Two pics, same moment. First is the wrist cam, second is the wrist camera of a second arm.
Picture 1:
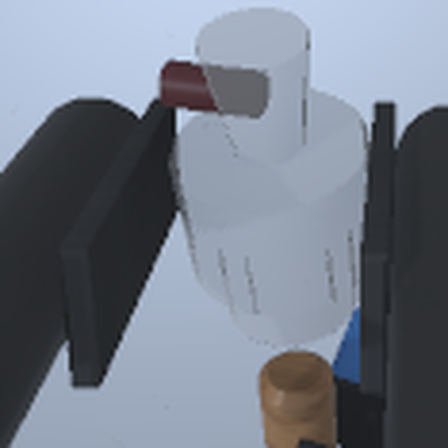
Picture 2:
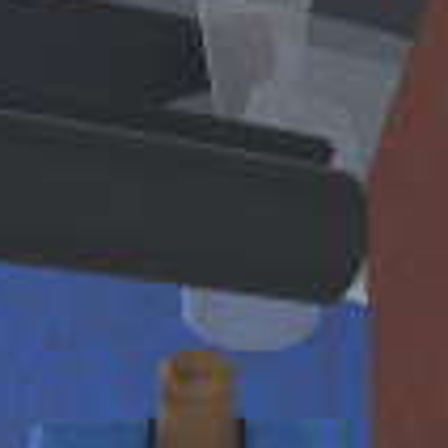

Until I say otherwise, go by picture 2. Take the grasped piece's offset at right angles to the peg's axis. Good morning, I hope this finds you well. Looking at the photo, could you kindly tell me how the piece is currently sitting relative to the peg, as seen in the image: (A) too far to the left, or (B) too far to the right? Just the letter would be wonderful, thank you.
B
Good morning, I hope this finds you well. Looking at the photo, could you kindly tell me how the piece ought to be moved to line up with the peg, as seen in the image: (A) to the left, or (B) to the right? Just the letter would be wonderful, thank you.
A
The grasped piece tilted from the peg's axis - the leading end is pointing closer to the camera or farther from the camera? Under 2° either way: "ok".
closer
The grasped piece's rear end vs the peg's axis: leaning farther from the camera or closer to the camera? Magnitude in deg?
farther, 3°
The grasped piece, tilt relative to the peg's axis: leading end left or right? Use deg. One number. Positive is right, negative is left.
+1
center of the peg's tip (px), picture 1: (295, 371)
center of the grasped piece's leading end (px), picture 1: (294, 299)
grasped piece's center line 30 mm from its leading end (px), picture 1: (260, 91)
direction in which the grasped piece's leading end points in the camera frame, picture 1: [0.03, 0.77, 0.64]
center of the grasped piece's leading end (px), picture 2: (251, 316)
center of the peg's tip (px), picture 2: (196, 364)
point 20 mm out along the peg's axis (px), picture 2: (196, 207)
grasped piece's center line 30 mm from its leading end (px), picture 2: (253, 58)
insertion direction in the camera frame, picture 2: [0.00, 0.81, 0.59]
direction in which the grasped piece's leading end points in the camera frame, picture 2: [0.01, 0.84, 0.54]
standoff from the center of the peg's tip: 5.2 mm
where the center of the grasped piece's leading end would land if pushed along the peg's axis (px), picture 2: (250, 354)
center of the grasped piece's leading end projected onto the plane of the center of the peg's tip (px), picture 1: (297, 330)
